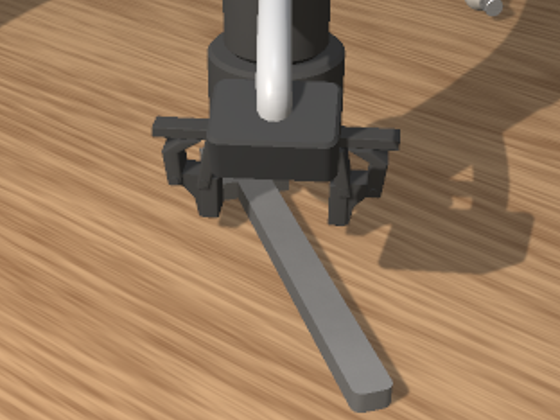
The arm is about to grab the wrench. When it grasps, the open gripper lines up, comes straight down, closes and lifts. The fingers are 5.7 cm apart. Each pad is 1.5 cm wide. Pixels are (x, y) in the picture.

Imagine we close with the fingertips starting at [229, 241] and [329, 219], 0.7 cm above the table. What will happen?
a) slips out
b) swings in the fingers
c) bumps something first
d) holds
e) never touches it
d
